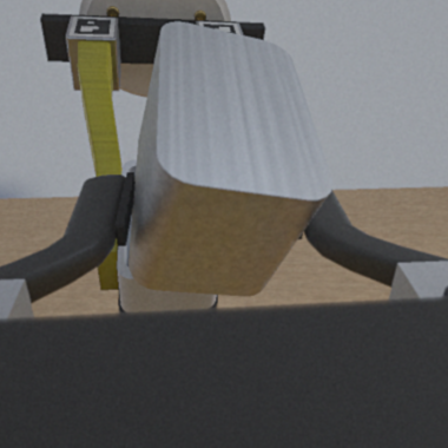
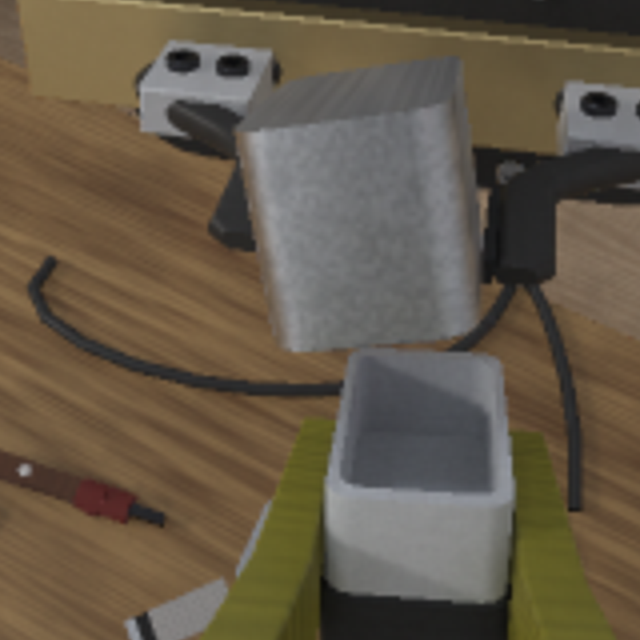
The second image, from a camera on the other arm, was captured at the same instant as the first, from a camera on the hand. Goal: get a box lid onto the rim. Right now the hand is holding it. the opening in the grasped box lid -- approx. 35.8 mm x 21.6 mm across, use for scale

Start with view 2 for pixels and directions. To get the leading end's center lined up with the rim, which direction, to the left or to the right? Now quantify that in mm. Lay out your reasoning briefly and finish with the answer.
Leading end at x=388, y=287, rim at x=422, y=416
Gap along the axis ≈ 12.7 mm
Pushed straight on, it lands at x=386, y=375
Its miss has a component of 37.6 px to the left
Scale that way ≈ 7.92 px/mm
Offset = 37.6 / 7.92 = 4.7 mm
Answer: Right, 4.7 mm

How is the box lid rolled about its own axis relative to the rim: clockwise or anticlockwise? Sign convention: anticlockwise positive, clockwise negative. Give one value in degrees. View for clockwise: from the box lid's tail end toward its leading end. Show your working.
Across its leading end, its midline runs from x=297, y=297 to x=482, y=278
Matched to the rim, that would run from x=296, y=298 to x=482, y=277
So it's rolled about 2° clockwise
Answer: -2

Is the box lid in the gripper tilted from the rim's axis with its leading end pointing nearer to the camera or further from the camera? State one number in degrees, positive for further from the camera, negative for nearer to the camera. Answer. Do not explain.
-5

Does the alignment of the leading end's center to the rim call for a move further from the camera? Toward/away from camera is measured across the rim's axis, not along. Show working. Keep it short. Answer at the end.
View 2: leading end at x=388, y=287, rim at x=422, y=416
View 1: leading end at x=197, y=202, rim at x=167, y=210
Let g be the gap along the axis, d the offset away from view 2's camera, and s the offset to the right in view 2
s ≈ -4.7 mm
In view 2 it looks 15.9 mm out along the axis: 0.85 g + 0.52 d + 0.01 s = 15.9
In view 1 it looks 1.6 mm out along the axis: 0.68 g - 0.74 d - 0.06 s = 1.6
Solving: g = 12.7 mm, d = 9.9 mm
Answer: No

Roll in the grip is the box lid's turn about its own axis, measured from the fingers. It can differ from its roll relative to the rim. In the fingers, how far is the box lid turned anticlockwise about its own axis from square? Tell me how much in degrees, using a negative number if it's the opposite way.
0
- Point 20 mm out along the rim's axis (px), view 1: x=169, y=140
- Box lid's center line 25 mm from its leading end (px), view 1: x=236, y=99
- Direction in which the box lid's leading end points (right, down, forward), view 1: [-0.28, 0.68, 0.68]
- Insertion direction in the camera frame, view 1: [-0.10, 0.74, 0.66]
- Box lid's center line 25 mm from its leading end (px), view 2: x=358, y=93
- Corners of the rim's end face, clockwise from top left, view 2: x=350, y=346, x=500, y=354, x=516, y=508, x=323, y=495
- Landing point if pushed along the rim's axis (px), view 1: x=193, y=244

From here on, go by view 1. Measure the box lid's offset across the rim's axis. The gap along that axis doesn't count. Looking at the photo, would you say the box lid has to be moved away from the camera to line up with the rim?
Yes

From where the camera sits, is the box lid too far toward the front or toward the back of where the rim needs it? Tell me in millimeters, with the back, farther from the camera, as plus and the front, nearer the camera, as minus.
-9.2 mm
